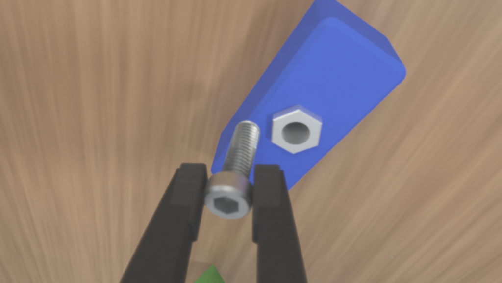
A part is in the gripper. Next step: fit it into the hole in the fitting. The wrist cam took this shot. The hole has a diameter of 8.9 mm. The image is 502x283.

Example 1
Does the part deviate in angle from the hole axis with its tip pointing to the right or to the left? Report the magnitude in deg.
Right, 4 deg

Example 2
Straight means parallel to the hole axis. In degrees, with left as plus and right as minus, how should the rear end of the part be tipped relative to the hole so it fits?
-4°

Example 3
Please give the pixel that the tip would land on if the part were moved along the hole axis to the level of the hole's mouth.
(248, 127)

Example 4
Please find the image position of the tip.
(248, 130)

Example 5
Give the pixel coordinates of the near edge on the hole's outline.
(297, 121)

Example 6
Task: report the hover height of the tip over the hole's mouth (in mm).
1.8 mm

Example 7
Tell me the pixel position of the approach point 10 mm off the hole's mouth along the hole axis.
(296, 154)

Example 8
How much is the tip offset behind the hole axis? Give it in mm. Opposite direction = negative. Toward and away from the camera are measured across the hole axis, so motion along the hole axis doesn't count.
-1.1

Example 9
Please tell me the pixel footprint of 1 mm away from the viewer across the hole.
2.6

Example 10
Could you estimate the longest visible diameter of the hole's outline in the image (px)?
29 px

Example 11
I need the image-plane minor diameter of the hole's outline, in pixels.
23 px

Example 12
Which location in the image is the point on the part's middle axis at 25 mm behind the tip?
(230, 190)

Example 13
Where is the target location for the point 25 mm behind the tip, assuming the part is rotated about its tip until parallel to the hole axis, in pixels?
(237, 189)

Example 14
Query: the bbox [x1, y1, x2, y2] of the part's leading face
[236, 120, 260, 139]

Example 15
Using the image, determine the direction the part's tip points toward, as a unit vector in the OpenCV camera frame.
[0.17, -0.64, 0.75]

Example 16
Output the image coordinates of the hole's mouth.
(295, 133)
